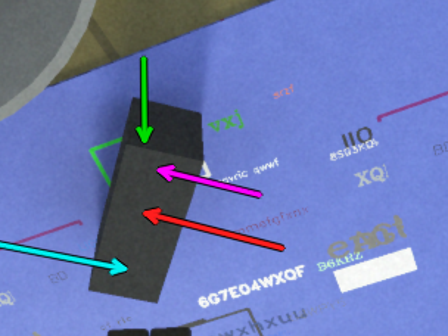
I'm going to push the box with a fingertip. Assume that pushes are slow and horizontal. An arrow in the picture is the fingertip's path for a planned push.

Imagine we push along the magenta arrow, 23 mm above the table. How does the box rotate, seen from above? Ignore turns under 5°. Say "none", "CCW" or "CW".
CCW

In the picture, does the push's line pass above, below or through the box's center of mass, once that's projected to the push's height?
Above it

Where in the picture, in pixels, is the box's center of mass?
[145, 201]

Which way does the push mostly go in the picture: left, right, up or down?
left

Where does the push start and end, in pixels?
From [259, 194] to [159, 170]
